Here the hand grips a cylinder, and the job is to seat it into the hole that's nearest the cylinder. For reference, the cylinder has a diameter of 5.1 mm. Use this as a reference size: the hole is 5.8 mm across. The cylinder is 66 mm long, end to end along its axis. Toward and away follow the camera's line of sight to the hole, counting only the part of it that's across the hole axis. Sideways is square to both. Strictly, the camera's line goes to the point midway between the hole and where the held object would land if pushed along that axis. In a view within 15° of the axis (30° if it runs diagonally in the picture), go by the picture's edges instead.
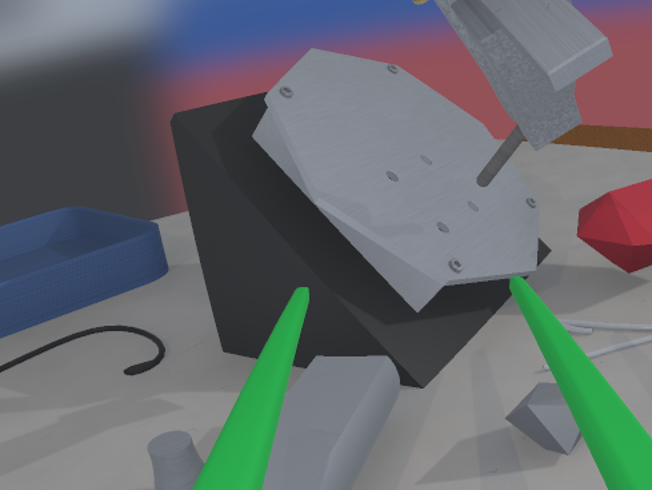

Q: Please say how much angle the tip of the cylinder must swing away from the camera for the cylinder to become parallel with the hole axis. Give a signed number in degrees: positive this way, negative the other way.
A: -6
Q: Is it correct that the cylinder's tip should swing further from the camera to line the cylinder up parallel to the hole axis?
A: no
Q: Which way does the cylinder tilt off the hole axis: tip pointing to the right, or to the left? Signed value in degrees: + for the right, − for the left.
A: 2
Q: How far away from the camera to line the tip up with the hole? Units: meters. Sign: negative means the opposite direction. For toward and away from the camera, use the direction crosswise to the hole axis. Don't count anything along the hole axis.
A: 0.000
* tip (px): (479, 184)
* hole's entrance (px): (443, 227)
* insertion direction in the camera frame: [-0.52, 0.67, 0.53]
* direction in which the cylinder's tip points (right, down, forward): [-0.44, 0.66, 0.61]
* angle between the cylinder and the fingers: 53 degrees
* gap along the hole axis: 0.025 m
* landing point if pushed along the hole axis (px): (443, 227)
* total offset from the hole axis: 0.000 m
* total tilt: 7 degrees
